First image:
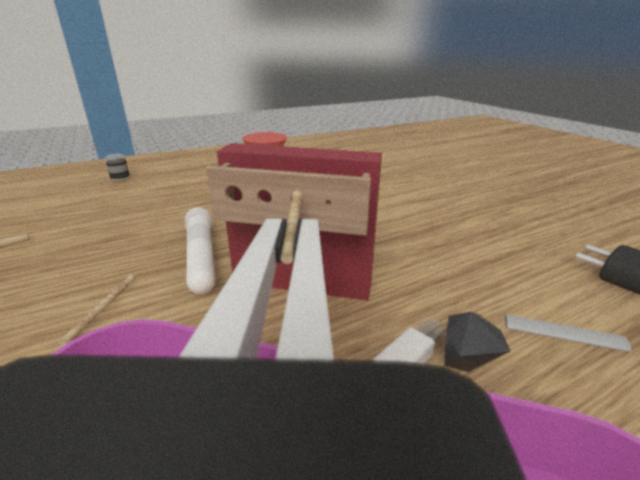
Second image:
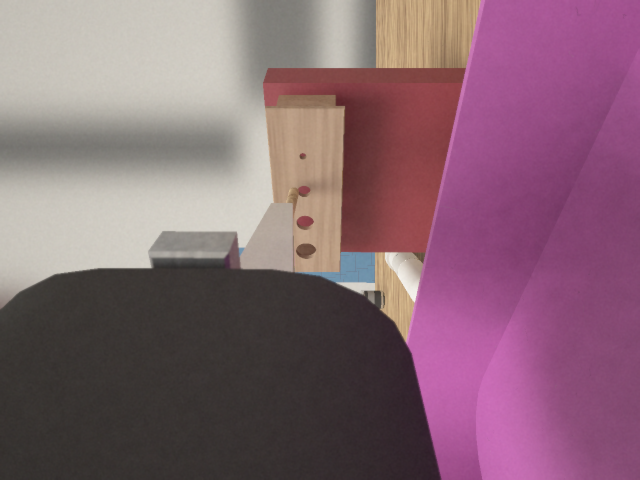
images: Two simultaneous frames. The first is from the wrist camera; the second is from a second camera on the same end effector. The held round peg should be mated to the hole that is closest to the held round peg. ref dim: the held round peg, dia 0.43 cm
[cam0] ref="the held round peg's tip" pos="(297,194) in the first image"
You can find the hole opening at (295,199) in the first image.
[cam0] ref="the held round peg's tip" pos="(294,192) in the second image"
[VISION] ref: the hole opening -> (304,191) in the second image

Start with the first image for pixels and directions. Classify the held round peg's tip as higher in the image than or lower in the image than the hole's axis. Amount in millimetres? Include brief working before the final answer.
Tip at (297,194), hole at (295,199)
Gap along the axis ≈ 3.1 mm
Pushed straight in, it lands at (298,192)
Its miss has a component of 7.5 px up in the image
Scale that way ≈ 1.82 px/mm
Offset = 7.5 / 1.82 = 4.1 mm
Final answer: higher, 4.1 mm
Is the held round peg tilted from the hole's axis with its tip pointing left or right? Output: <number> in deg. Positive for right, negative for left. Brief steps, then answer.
Tip at (297,194)
50 mm back along its center line: (289,242)
If it were straight, that would be at (263,241)
The difference has a component of 26.0 px right
At about 2.49 px/mm, that's 26.0 / 2.49 = 10.4 mm
Its back end leans asin(10.4 / 50) = 12° that way, so its tip points left
Final answer: -12
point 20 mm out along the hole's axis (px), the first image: (284,215)
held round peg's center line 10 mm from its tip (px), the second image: (291,200)
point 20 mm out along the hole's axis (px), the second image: (301,218)
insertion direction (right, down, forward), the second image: [0.02, -0.63, 0.78]
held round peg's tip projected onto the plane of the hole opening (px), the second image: (294,188)
